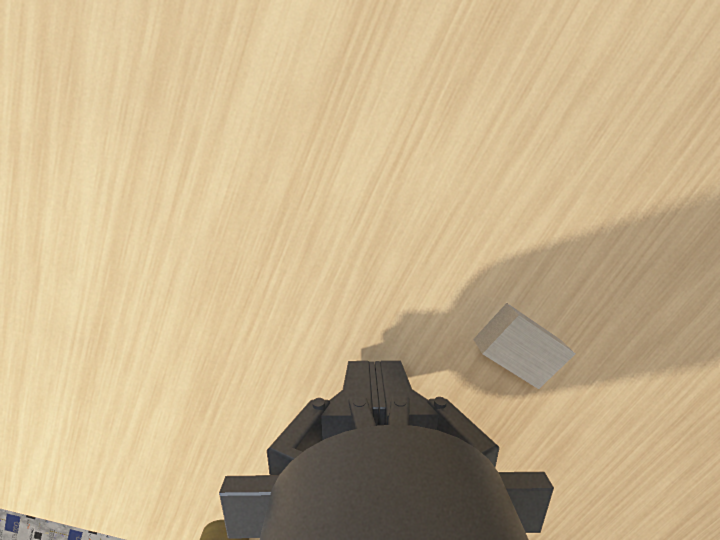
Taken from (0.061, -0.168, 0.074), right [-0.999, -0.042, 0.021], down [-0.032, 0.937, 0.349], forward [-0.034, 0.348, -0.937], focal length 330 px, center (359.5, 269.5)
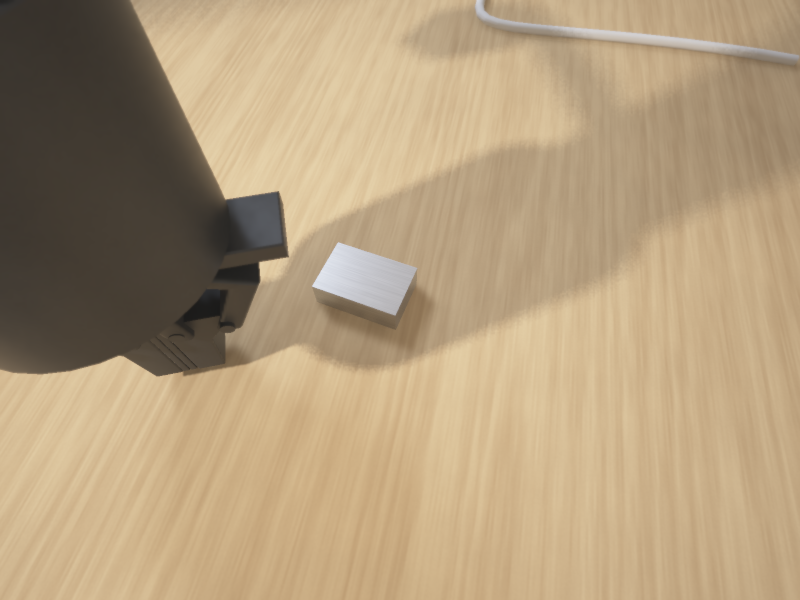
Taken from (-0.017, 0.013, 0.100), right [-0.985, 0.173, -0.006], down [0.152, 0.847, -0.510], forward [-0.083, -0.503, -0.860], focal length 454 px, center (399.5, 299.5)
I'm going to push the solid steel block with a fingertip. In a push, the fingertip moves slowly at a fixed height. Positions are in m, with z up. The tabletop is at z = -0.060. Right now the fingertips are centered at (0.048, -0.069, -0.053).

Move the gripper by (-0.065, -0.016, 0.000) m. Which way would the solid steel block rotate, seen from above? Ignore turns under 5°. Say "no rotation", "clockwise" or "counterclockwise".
clockwise

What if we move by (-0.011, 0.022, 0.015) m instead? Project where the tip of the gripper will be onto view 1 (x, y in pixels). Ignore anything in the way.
(399, 439)
